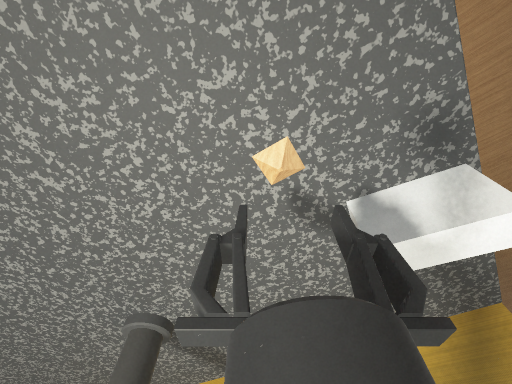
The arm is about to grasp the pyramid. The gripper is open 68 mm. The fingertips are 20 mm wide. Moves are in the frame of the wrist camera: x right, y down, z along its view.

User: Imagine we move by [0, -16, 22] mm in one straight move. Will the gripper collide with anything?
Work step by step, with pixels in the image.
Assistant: Path of the gripper's tip: [289, 214] to [286, 195]
Height above the table: 78 mm to 51 mm
Nothing is in the way.
Answer: No.

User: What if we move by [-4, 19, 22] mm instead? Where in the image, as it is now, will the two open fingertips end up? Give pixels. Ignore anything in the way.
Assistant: [244, 233] and [319, 233]

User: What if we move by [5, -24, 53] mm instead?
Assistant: [254, 186] and [320, 186]
